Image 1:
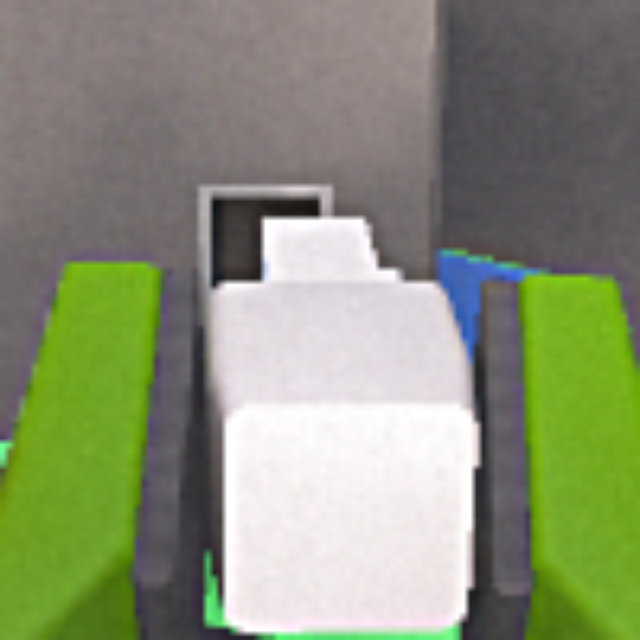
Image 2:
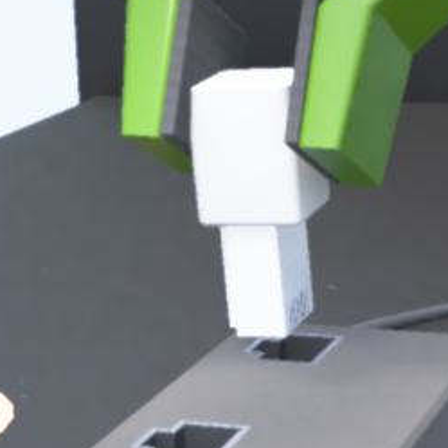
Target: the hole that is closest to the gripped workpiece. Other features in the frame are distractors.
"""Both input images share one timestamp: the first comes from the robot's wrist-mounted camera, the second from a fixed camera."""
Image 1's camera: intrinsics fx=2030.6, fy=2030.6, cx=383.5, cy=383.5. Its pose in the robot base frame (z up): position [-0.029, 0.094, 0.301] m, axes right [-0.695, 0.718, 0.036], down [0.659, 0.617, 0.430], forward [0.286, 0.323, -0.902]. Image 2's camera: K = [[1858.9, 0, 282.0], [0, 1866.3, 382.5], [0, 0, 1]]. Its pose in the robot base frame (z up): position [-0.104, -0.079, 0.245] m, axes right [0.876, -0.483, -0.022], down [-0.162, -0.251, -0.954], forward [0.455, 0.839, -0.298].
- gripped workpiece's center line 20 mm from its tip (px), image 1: (332, 423)
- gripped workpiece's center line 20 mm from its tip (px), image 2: (262, 175)

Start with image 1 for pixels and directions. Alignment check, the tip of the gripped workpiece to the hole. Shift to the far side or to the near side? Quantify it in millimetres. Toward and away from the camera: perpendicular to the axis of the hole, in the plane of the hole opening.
0.1 mm to the near side
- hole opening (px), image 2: (298, 348)

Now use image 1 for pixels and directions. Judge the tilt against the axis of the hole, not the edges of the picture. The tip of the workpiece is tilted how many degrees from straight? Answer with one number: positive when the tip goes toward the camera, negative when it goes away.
-3.2°

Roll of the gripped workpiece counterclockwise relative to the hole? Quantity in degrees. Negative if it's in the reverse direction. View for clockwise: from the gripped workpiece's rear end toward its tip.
-1.2

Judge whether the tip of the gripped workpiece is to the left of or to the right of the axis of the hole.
right

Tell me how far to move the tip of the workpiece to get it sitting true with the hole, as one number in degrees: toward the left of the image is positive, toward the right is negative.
-3.0°

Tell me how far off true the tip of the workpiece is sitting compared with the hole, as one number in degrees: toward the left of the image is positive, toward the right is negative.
3.0°
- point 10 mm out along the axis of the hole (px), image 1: (264, 343)
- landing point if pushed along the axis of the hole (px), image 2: (276, 346)
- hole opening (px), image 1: (266, 282)
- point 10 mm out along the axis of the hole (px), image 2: (296, 274)
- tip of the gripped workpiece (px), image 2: (276, 323)
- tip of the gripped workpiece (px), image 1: (312, 302)
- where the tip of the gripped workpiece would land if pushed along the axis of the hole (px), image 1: (311, 283)

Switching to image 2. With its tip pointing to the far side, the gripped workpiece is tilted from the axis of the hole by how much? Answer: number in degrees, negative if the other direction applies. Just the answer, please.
2.0
